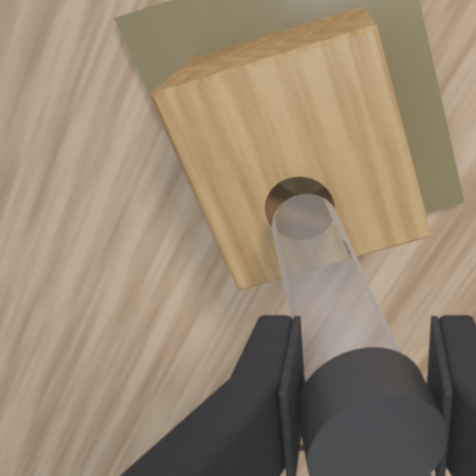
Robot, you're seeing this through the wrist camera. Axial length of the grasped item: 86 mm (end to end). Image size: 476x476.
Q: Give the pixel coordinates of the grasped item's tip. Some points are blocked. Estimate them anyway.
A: [304, 223]
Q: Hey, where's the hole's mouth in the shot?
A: [300, 209]
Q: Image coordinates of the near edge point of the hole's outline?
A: [302, 176]
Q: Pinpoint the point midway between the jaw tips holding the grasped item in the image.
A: [365, 360]
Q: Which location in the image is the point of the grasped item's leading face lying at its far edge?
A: [303, 249]
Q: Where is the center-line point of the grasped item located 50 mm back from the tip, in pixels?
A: [336, 321]
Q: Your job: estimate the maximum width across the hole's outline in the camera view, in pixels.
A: 70 px
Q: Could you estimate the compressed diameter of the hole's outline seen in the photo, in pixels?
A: 63 px
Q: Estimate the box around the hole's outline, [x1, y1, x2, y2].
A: [264, 176, 334, 240]
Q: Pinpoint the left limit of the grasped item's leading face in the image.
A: [275, 223]
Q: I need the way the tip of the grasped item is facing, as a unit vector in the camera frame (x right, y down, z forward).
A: [-0.23, -0.43, 0.87]
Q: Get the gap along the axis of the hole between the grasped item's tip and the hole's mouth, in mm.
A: 10 mm
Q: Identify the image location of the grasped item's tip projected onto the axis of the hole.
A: [298, 223]
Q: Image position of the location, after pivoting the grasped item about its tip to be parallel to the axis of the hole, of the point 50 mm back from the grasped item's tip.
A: [299, 323]
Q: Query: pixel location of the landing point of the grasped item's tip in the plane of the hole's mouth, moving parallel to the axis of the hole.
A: [305, 209]
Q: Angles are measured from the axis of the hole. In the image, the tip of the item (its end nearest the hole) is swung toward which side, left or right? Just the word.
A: left
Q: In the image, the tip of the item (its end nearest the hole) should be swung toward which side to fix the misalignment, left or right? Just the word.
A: right
